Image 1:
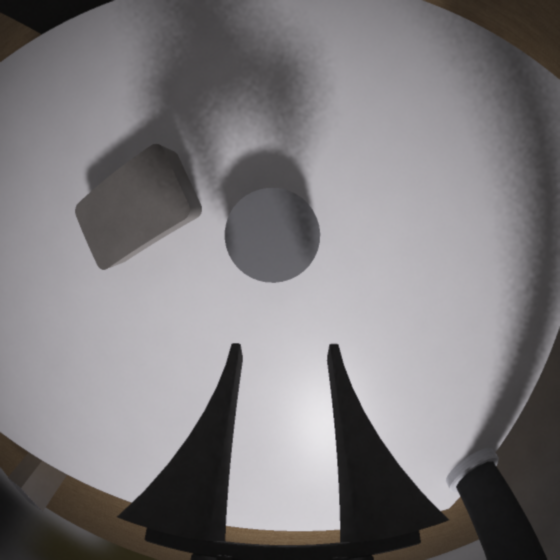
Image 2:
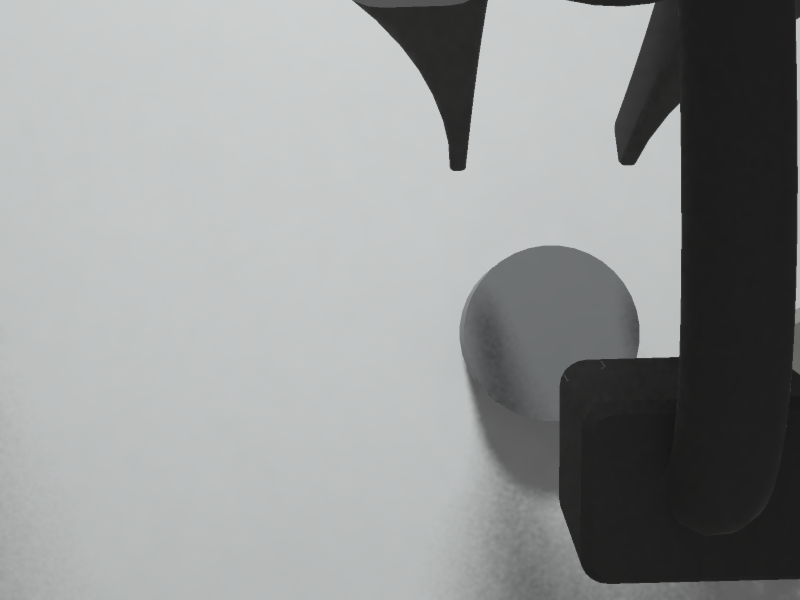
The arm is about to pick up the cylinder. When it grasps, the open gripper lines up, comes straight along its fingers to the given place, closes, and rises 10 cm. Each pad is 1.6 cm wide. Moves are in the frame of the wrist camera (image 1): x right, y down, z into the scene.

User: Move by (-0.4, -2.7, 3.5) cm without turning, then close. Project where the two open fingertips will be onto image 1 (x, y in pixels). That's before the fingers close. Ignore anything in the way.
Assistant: (242, 295) and (312, 295)

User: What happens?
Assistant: The fingers miss it, and close on air.

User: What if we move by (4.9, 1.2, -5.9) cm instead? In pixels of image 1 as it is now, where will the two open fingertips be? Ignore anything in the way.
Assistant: (365, 426) and (471, 407)

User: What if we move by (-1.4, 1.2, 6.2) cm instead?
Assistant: (235, 344) and (294, 345)

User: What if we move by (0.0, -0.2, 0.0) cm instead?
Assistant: (242, 347) and (327, 347)

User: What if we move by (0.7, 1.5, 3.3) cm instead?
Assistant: (259, 360) and (328, 359)
